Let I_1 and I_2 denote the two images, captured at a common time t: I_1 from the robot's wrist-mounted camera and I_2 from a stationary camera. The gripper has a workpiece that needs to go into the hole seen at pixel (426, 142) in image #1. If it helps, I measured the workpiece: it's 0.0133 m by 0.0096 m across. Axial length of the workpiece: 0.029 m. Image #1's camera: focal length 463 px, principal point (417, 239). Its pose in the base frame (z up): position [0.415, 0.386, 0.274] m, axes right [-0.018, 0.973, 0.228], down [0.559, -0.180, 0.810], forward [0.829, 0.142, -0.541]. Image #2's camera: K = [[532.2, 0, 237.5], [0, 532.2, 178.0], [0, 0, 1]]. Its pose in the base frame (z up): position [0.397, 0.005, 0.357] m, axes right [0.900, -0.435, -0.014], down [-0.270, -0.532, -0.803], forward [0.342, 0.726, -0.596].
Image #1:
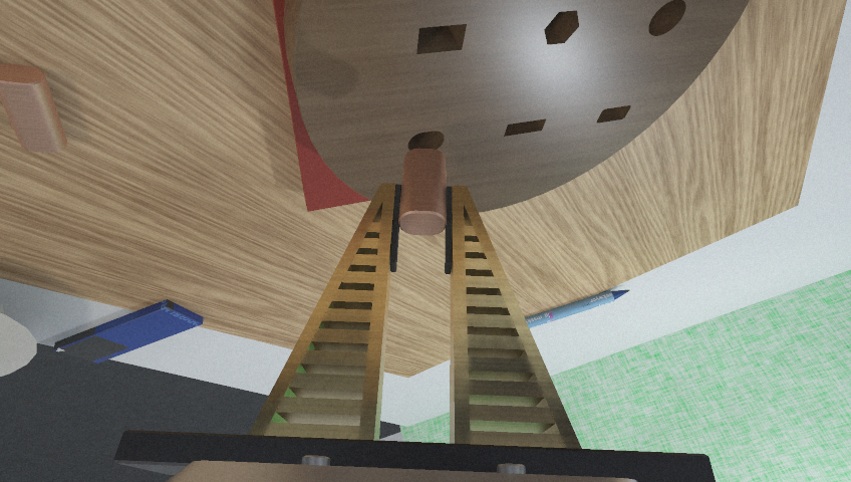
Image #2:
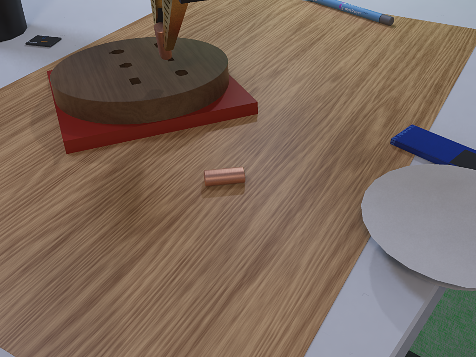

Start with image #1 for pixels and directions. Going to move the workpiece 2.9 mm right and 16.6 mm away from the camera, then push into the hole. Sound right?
No. Swing the workpiece's rear end 15° right and 15° away from the camera, pivoting on its tip. Roll it 3° clockwise, as seen from its rear end. Then make that move, and guide it straight in.
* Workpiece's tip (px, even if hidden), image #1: (424, 160)
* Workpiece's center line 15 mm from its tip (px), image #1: (423, 191)
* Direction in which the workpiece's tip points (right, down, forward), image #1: [0.03, -0.73, 0.68]
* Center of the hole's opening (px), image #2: (181, 72)
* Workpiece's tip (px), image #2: (165, 55)
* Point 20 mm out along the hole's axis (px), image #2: (179, 50)
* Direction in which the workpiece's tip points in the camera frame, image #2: [0.04, 0.58, 0.81]
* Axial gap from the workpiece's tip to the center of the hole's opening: 21.5 mm
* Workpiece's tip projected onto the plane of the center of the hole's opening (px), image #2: (168, 79)
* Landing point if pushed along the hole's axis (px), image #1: (405, 115)

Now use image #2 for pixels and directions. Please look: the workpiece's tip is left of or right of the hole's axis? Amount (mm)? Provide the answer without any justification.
11.7 mm left

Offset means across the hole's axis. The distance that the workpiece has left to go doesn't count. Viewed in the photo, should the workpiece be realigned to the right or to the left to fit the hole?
Right
